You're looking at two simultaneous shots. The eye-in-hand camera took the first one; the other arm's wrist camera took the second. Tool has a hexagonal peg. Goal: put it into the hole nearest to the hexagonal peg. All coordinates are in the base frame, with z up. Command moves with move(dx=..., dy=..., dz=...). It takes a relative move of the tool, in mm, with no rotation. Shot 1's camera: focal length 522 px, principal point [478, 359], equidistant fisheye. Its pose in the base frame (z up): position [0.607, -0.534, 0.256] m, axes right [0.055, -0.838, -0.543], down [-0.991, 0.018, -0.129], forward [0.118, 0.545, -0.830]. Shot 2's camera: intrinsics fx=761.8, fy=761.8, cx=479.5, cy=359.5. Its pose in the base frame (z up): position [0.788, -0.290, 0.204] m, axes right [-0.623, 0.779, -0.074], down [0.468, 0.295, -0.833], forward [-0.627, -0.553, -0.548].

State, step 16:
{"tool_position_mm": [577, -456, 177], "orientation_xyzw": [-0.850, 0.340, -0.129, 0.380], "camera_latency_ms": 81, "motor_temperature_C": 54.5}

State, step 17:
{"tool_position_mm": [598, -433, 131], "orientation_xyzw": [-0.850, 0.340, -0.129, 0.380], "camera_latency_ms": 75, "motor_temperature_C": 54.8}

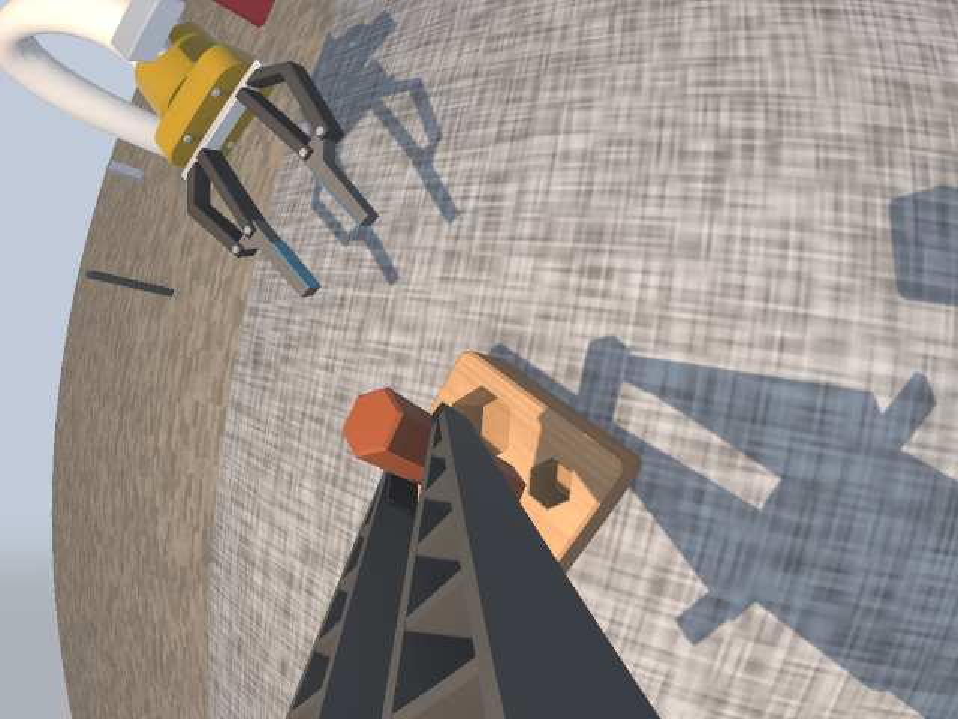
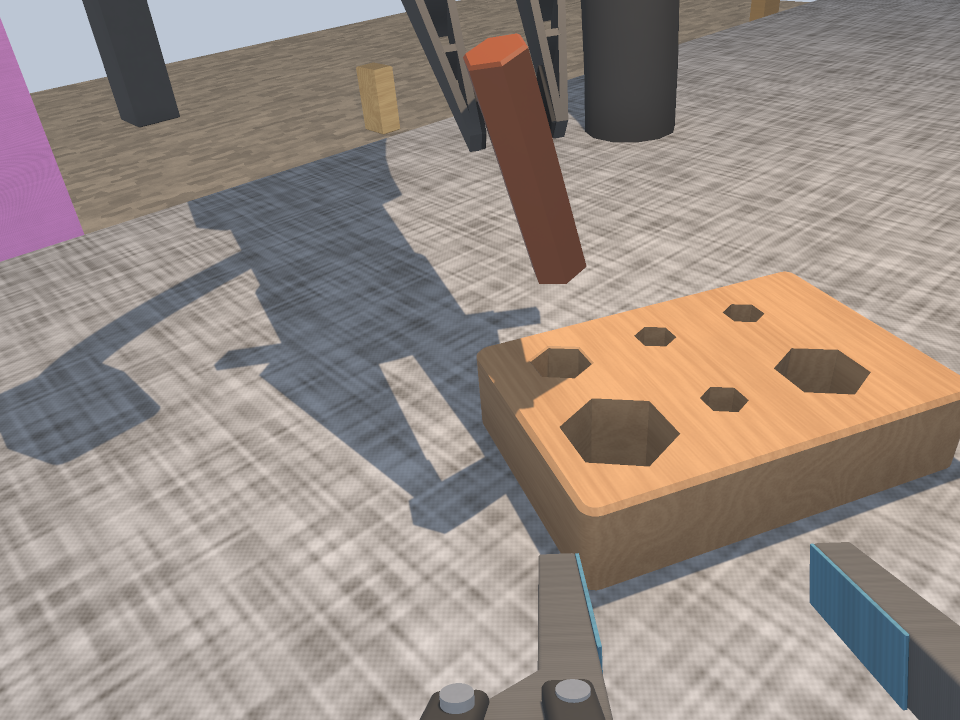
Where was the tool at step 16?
[577, -456, 177]
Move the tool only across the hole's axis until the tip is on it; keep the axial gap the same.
move(dx=-1, dy=-1, dz=0)
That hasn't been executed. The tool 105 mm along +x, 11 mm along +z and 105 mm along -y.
move(dx=105, dy=-105, dz=11)
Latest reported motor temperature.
54.8 C
